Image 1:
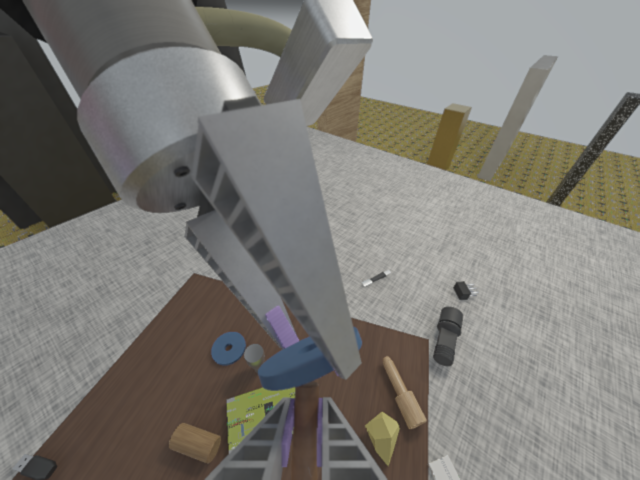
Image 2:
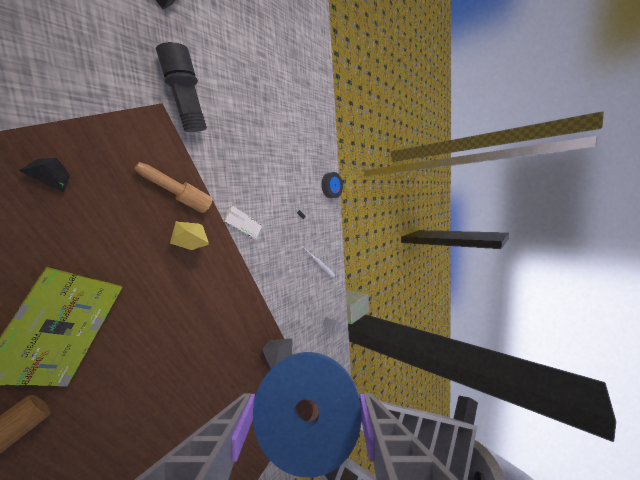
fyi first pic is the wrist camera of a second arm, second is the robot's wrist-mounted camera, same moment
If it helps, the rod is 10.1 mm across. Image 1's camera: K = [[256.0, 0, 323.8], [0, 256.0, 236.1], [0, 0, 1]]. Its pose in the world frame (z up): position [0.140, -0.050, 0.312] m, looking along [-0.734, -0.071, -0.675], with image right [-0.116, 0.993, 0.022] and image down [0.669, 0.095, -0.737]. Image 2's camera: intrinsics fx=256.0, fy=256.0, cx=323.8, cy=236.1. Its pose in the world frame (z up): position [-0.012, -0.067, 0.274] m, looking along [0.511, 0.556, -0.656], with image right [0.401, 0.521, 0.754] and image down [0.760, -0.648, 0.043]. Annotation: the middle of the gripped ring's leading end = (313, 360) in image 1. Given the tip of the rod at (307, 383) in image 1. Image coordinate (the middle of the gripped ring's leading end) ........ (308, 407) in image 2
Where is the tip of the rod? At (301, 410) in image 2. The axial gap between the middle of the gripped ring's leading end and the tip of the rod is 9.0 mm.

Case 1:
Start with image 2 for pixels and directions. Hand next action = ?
Tilt the gripped ring's tail end 2° right and 24° up in the image, pivoting on its leading end. Move the gripped ring 3.6 mm left and 0.7 mm down in the image. Then push it straight on.
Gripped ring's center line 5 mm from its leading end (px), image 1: (309, 348)
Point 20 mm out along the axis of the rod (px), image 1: (309, 332)
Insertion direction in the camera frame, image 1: [-0.02, 0.95, -0.32]
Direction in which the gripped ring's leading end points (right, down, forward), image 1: [0.36, 0.92, -0.14]
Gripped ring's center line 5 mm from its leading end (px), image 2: (306, 413)
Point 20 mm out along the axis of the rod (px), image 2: (296, 408)
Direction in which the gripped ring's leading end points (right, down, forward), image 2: [0.07, 0.20, 0.98]
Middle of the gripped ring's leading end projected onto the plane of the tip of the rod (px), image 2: (309, 408)
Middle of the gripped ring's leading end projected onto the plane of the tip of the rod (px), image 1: (312, 384)
